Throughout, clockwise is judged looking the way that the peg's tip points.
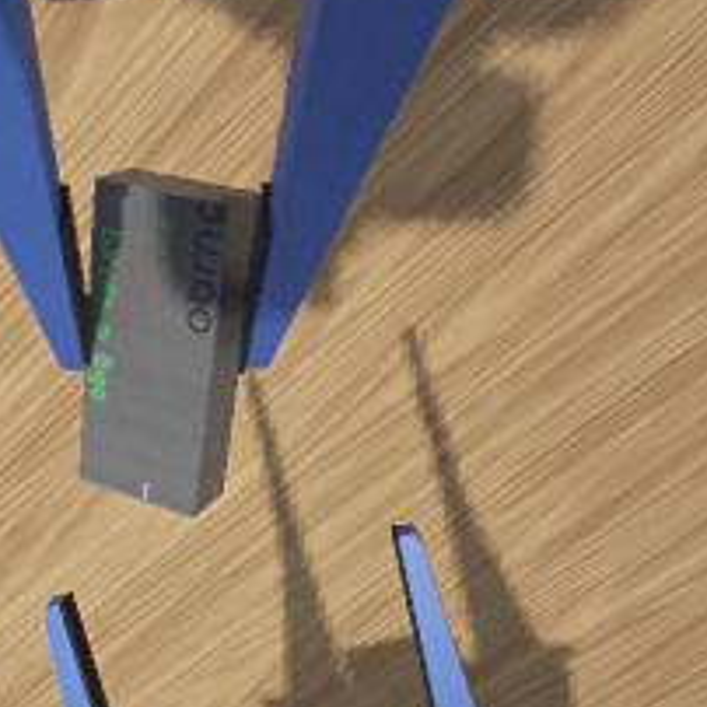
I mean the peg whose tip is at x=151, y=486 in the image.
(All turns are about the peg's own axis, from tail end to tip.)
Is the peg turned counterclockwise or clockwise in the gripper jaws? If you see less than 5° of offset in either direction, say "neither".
clockwise
